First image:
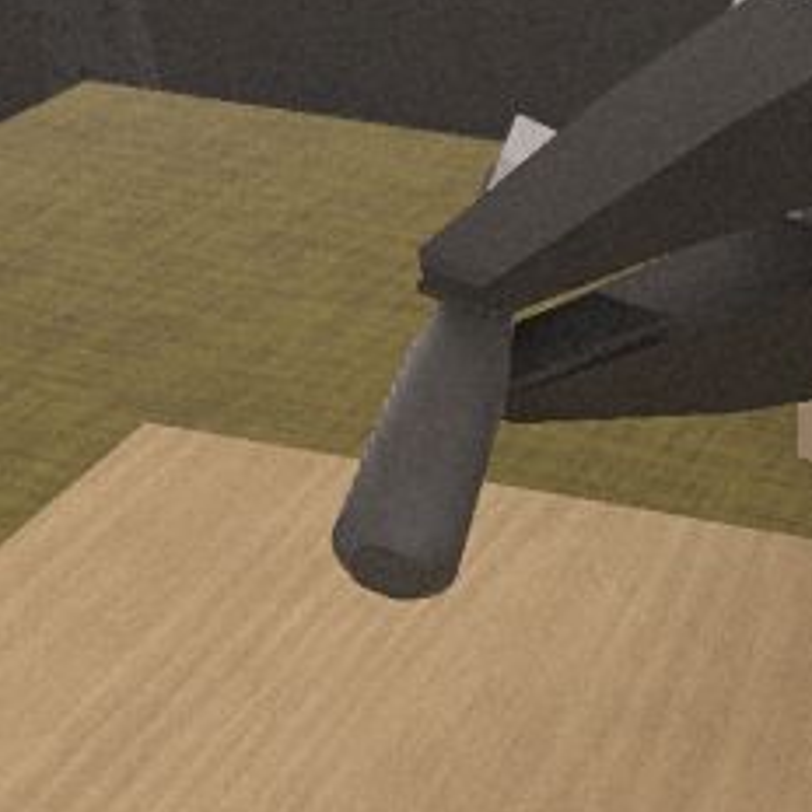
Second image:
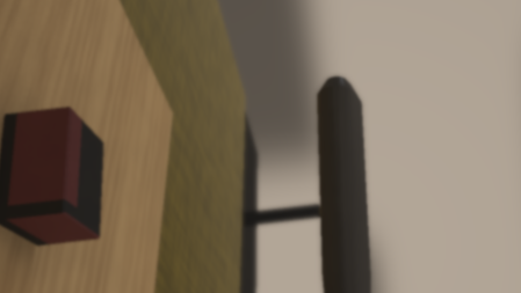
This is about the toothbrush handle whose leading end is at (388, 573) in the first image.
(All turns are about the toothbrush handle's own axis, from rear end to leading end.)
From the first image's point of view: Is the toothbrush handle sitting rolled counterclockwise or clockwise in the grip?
Clockwise
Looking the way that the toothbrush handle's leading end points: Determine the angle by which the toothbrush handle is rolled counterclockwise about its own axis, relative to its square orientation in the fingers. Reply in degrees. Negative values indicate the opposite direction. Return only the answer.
+26
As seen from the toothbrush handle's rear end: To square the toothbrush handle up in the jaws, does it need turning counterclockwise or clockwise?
Clockwise
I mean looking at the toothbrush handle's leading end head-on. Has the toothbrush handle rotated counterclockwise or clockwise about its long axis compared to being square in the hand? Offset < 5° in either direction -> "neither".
Clockwise
